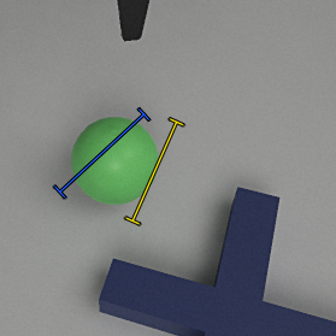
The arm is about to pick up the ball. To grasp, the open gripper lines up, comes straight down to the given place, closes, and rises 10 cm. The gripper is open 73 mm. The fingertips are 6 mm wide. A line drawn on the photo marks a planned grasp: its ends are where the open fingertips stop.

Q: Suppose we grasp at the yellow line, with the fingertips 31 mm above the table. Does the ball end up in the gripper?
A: No
